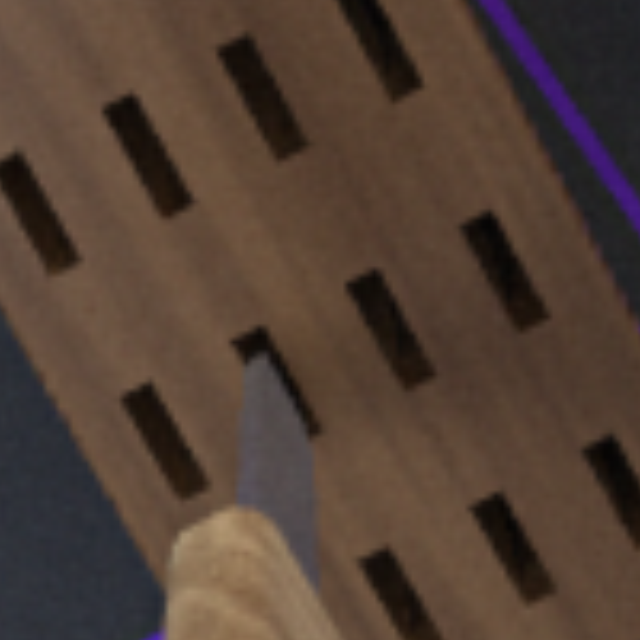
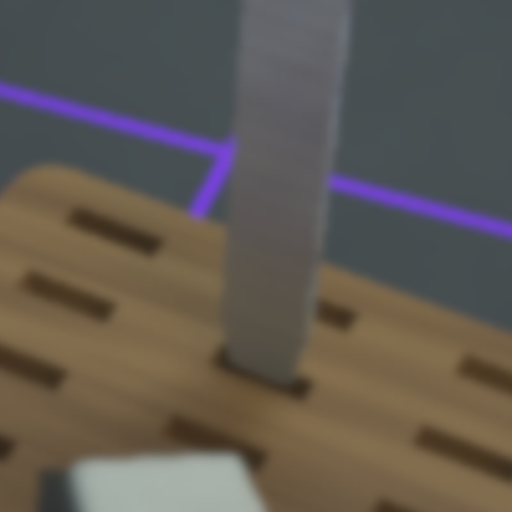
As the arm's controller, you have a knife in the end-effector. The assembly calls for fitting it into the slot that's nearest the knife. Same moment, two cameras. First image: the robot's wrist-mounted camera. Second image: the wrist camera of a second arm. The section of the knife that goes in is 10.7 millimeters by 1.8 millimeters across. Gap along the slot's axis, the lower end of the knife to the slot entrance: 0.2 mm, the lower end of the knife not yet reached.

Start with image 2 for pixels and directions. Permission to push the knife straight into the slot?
Yes. It's lined up and straight, so slide it straight in.
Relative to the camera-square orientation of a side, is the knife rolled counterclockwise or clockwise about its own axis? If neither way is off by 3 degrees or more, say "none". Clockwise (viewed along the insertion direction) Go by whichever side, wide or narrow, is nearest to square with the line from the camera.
Clockwise
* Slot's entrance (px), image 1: (277, 387)
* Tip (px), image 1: (278, 388)
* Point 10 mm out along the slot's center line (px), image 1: (277, 419)
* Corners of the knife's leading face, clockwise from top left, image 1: (255, 357), (264, 352), (301, 418), (293, 422)
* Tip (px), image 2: (260, 371)
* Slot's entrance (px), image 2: (261, 372)
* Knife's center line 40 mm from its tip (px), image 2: (285, 113)
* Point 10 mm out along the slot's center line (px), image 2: (267, 314)
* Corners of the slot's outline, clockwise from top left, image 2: (220, 343), (316, 381), (303, 402), (206, 363)
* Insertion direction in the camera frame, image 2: [0.01, 0.58, 0.82]
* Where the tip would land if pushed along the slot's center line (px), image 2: (260, 372)
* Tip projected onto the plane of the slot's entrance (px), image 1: (278, 387)
